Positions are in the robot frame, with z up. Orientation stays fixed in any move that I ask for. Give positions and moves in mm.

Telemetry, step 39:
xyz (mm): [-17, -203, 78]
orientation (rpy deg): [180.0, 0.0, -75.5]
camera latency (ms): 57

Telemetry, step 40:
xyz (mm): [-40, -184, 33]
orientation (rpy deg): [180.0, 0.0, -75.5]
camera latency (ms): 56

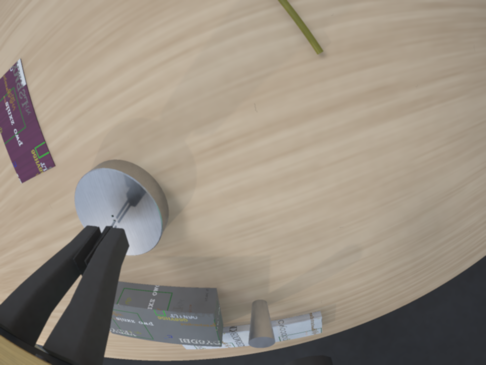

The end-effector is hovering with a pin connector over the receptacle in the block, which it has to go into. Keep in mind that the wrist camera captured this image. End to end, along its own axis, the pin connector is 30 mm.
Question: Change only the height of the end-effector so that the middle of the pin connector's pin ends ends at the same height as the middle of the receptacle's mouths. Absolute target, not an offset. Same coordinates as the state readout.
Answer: [-40, -184, 32]
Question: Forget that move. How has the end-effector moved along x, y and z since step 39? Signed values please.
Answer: [-23, 19, -45]
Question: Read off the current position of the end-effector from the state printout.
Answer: [-40, -184, 33]
